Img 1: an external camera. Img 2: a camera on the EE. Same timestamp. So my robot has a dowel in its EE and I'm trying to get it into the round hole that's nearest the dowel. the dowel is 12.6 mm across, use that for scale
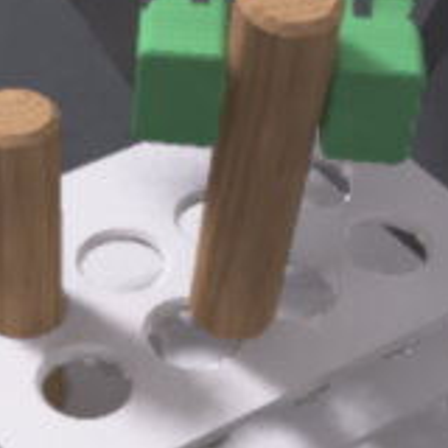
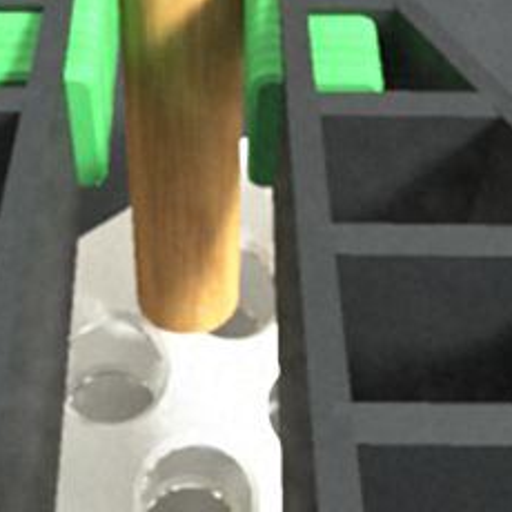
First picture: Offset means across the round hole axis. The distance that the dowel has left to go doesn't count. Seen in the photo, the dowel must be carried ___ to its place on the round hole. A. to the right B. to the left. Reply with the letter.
B

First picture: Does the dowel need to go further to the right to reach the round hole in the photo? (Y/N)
N

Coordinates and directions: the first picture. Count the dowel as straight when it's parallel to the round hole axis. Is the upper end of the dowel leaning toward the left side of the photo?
No

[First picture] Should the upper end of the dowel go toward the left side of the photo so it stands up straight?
Yes

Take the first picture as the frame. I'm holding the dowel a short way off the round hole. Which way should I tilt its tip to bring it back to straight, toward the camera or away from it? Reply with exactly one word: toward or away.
toward

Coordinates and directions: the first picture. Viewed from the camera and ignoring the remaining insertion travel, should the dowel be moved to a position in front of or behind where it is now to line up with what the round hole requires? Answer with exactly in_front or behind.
in_front

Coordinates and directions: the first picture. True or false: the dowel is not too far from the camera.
False
